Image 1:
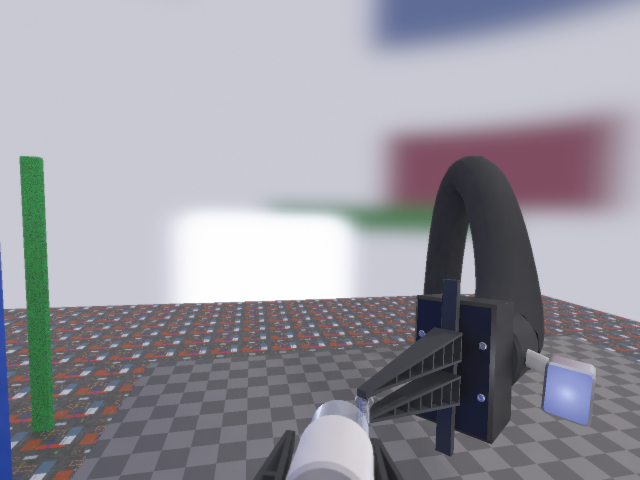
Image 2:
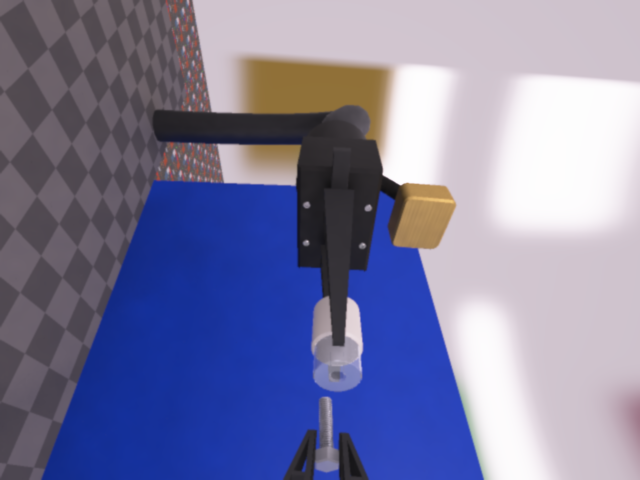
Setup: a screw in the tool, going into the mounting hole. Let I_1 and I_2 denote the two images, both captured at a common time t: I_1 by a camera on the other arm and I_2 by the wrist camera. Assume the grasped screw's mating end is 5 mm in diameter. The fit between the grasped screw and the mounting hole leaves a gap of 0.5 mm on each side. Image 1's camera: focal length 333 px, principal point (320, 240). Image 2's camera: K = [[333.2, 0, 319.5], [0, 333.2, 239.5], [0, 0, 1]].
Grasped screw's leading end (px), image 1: (363, 424)
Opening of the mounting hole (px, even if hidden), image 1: (339, 428)
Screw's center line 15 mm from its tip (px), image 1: (364, 406)
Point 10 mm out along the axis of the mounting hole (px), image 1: (341, 415)
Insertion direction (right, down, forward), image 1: [-0.14, -0.04, -0.99]
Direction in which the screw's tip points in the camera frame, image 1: [-0.15, 0.00, -0.99]
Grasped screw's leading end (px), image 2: (325, 400)
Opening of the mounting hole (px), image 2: (337, 377)
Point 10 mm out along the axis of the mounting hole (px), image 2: (337, 397)
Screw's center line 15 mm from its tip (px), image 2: (326, 440)
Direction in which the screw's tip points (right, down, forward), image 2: [-0.01, -0.53, 0.85]
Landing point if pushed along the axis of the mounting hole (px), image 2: (325, 363)
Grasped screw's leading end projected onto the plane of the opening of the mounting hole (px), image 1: (362, 447)

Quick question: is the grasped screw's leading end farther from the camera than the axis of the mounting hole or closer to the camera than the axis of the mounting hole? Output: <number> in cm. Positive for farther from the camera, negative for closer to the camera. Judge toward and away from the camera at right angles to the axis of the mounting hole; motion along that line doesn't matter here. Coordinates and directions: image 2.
-0.9

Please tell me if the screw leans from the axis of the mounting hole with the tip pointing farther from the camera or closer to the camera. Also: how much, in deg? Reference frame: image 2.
0°

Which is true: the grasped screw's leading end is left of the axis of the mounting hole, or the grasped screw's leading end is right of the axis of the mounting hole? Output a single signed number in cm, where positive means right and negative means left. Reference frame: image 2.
-0.5

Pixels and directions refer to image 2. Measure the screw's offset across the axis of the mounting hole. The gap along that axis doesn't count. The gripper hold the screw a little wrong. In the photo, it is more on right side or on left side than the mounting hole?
Left side
